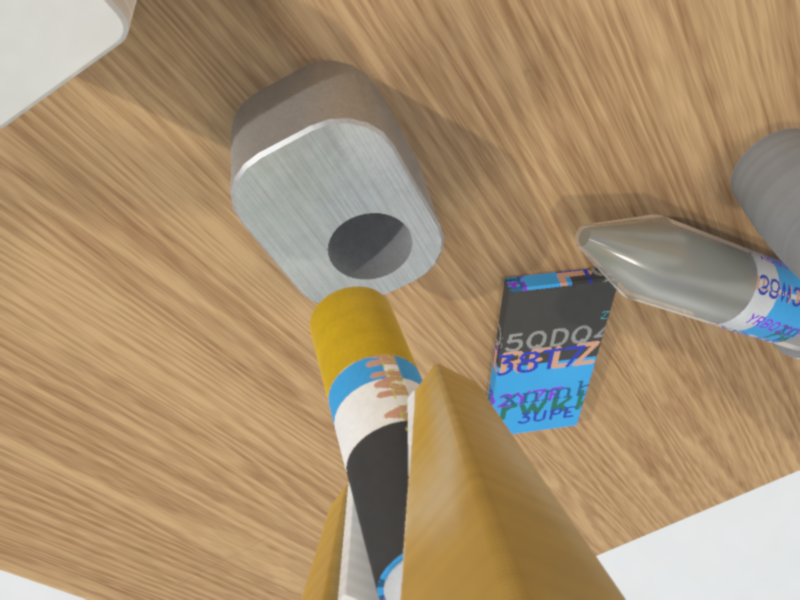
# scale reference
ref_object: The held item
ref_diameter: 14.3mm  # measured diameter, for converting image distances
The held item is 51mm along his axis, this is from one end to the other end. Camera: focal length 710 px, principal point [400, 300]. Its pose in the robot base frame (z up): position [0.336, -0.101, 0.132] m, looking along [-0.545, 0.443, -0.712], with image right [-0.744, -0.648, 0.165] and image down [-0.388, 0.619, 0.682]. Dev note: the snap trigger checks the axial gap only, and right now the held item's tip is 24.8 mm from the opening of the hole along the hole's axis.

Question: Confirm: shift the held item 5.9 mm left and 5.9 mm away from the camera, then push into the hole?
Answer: No. That move goes the wrong way. Swing the held item's tail end 6° left and 7° away from the camera, pivoting on its leading end. Shift the held item 5.9 mm right and 5.9 mm away from the camera. Then slide it straight in.
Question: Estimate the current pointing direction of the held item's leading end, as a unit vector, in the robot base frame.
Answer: [-0.02, 0.16, -0.99]
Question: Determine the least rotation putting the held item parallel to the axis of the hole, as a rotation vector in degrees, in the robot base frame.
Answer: [-9, -1, 0]
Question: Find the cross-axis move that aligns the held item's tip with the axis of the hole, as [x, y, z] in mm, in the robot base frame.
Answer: [-8.3, -0.3, 0.0]
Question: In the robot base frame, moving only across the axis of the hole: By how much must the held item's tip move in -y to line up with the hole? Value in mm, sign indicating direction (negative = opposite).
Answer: 0.3
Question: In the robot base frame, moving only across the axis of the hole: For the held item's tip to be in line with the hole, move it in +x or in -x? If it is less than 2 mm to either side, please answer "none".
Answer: -x
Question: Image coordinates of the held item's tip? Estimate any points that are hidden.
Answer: [351, 320]
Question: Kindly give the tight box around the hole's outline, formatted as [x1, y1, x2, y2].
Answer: [328, 213, 412, 279]
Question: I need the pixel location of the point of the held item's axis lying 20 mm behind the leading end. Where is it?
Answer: [378, 400]
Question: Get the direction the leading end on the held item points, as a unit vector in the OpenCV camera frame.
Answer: [-0.25, -0.57, 0.78]
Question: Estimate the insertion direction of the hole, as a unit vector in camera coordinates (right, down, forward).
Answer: [-0.17, -0.68, 0.71]
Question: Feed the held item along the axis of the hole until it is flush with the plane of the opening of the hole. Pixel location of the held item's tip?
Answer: [336, 230]
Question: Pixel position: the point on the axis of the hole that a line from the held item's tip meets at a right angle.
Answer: [389, 336]
